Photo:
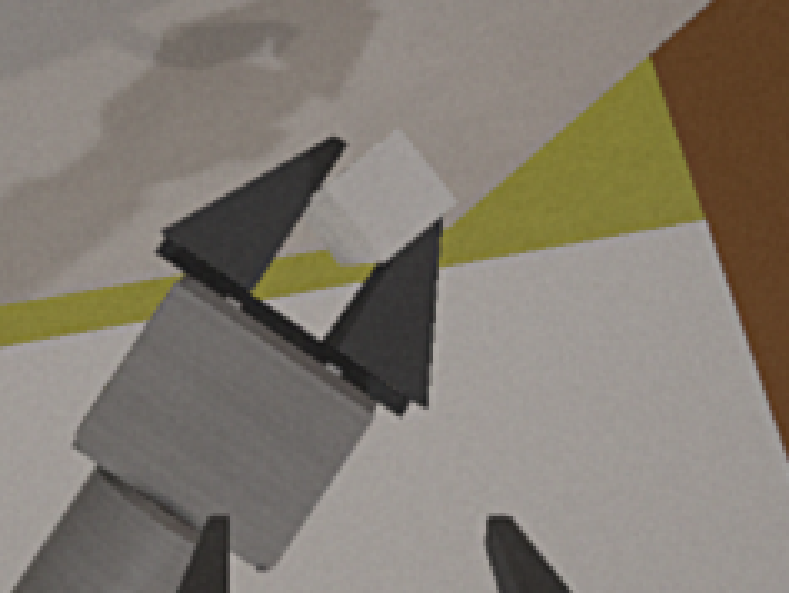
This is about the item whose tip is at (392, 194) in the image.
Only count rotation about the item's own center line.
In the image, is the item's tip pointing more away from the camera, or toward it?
Toward

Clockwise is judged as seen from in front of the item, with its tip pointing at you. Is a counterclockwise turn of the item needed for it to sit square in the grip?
Yes

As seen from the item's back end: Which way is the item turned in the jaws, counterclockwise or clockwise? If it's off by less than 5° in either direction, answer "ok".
Counterclockwise

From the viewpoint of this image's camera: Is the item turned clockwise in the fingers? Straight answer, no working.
Yes
